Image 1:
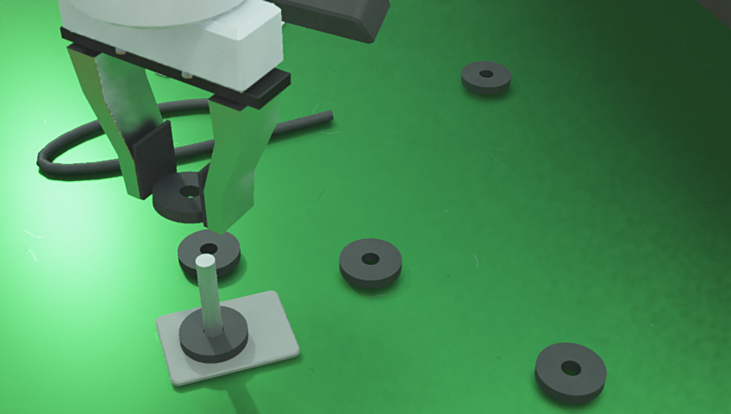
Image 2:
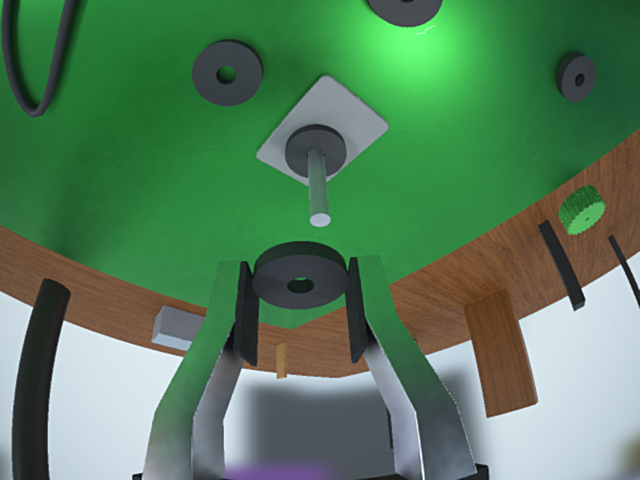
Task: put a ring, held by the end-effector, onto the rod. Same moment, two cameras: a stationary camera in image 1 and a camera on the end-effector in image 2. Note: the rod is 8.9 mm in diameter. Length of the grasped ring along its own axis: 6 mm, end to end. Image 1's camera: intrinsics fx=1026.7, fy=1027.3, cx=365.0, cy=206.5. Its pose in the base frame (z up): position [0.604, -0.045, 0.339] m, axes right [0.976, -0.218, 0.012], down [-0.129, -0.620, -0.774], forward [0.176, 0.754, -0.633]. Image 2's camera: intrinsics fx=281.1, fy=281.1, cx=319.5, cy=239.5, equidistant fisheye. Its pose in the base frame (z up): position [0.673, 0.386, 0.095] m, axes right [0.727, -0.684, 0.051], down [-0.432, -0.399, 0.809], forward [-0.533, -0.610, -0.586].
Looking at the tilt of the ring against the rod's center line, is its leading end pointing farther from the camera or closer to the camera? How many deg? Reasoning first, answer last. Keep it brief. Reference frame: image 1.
Leading end at [190, 202]
10 mm back along its center line: [190, 184]
If it were straight, that would be at [188, 185]
The difference has a component of 1.0 px farther from the camera
At about 1.36 px/mm, that's 1.0 / 1.36 = 0.7 mm
Its back end leans asin(0.7 / 10) = 4° that way, so its leading end points closer to the camera
Final answer: 4° closer
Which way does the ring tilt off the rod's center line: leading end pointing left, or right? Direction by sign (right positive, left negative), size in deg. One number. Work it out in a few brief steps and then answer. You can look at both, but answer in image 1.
Leading end at [190, 202]
10 mm back along its center line: [190, 184]
If it were straight, that would be at [188, 185]
The difference has a component of 2.4 px right
At about 2.27 px/mm, that's 2.4 / 2.27 = 1.1 mm
Its back end leans asin(1.1 / 10) = 6° that way, so its leading end points left
Final answer: -6
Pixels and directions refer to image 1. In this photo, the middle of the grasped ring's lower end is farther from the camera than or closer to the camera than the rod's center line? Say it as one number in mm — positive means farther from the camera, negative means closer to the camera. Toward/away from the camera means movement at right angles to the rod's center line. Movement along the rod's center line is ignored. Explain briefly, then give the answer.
Image 1: leading end at [190, 202], rod at [205, 260]
Image 2: leading end at [300, 272], rod at [320, 220]
Let g be the gap along the axis, d the offset away from image 1's camera, and s the offset to the right in image 1
s ≈ -3.6 mm
In image 1 it looks 26.7 mm out along the axis: 0.75 g + 0.67 d = 26.7
In image 2 it looks 18.1 mm out along the axis: 0.77 g - 0.49 d - 0.41 s = 18.1
Solving: g = 27.4 mm, d = 9.2 mm
Final answer: 9.2
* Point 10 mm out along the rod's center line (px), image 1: [203, 244]
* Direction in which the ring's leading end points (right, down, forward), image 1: [-0.10, 0.83, 0.55]
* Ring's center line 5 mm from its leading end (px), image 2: [300, 283]
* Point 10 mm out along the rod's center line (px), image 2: [321, 238]
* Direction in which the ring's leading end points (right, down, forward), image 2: [-0.08, -0.73, 0.68]
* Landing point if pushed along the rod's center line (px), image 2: [299, 214]
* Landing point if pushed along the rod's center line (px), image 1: [195, 248]
